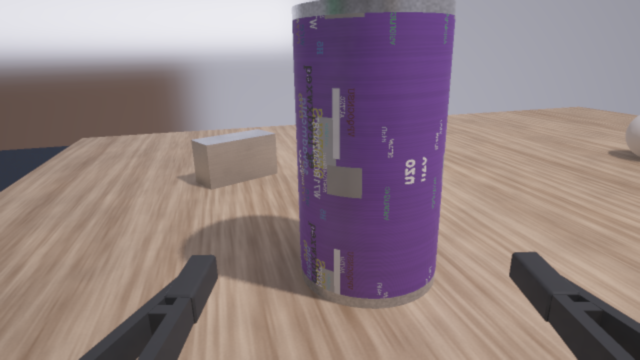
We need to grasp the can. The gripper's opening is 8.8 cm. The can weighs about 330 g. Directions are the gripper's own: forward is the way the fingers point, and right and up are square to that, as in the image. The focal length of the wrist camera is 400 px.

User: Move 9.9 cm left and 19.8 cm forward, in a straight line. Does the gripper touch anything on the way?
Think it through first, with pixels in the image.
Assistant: Path of the gripper's tip: (362, 265) to (213, 136)
Height above the table: 4.3 cm to 4.3 cm
After 4.8 cm, a finger hits the can at (411, 203).
Answer: Yes.

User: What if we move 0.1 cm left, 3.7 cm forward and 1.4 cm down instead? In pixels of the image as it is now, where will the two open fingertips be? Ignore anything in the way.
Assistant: (241, 250) and (462, 248)

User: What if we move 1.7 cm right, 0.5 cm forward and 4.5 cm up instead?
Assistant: (266, 114) and (585, 109)
